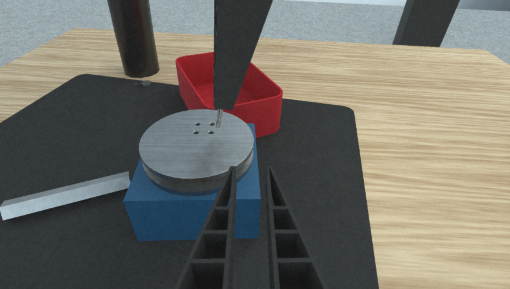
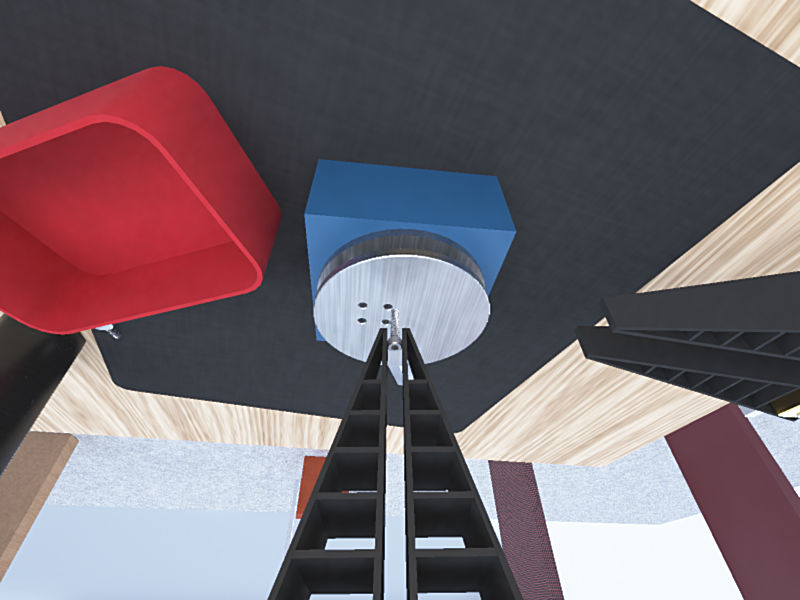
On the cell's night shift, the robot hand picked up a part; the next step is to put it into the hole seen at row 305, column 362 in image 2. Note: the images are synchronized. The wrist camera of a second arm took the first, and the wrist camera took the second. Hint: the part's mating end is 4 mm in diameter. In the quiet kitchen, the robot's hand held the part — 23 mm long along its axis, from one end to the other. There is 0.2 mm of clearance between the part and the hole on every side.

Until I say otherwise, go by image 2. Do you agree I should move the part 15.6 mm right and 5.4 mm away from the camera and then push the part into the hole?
No. That move goes the wrong way. Tilt the part's tail end 10° away from the camera, pivoting on its tip. Move the part 15.6 mm left and 5.4 mm away from the camera. Then guide it straight in.

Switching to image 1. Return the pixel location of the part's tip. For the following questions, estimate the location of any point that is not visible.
(217, 126)

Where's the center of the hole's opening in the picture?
(212, 123)

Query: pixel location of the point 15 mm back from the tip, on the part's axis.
(220, 111)

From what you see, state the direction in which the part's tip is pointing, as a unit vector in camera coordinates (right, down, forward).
[-0.20, 0.79, 0.58]

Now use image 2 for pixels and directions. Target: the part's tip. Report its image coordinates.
(394, 311)

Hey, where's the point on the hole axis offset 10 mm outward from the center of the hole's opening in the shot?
(361, 321)

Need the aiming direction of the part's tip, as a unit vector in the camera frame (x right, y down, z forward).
[-0.01, -0.63, 0.78]

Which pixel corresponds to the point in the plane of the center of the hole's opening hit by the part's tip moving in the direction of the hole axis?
(394, 299)

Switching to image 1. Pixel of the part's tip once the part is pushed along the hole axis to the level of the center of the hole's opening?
(218, 134)
